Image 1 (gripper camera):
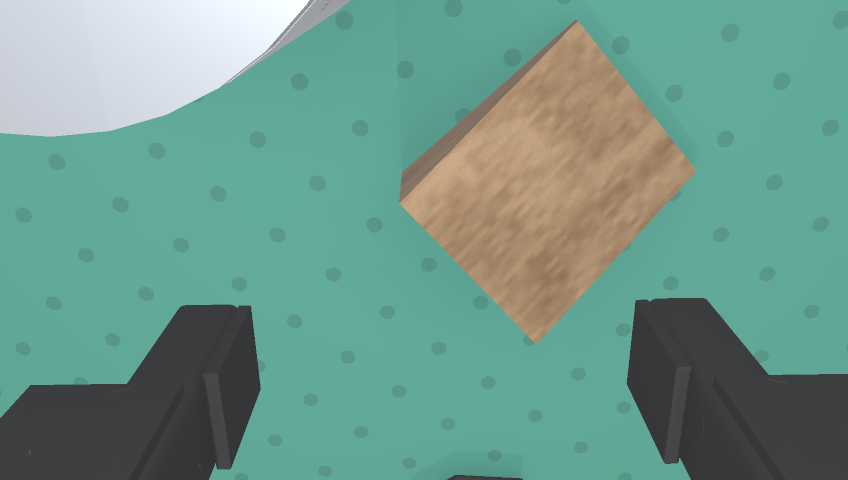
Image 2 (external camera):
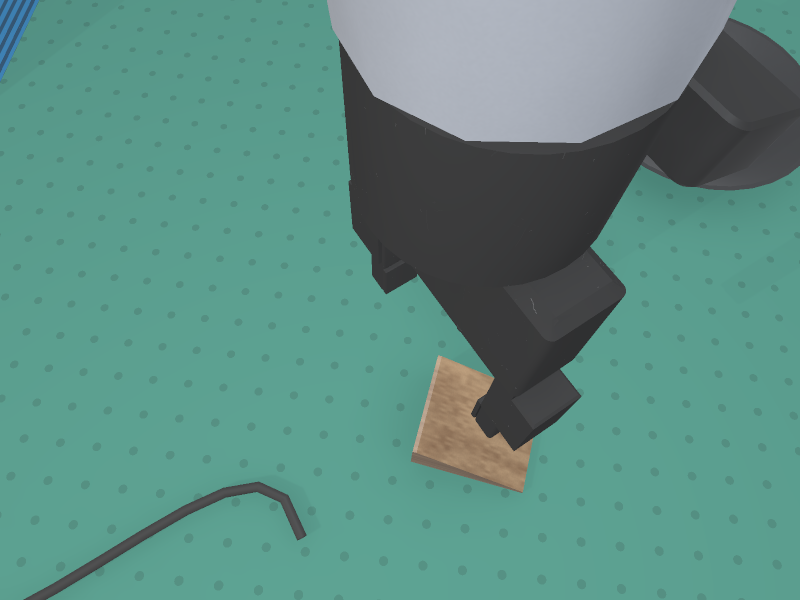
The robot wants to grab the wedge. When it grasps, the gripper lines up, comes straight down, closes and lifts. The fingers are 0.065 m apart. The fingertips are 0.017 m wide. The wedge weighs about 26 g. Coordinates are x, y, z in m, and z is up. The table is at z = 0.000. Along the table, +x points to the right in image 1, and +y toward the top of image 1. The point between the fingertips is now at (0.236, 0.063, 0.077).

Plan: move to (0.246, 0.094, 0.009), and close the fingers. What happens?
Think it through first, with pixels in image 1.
Open fingertips: (346, 95) and (610, 91)
Their height above the table: 0.009 m
Way in: clear.
The fingers overlap it by 0.008 m from their tips.
They meet a corner or a slope.
That's too steep for friction to hold.
Answer: It slips out of the fingers as they lift.

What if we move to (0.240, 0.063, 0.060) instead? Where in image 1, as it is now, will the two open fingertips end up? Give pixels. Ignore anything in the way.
(295, 304) and (627, 299)

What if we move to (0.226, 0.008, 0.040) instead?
(268, 462) and (528, 459)

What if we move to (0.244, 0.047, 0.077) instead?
(308, 421) and (665, 417)
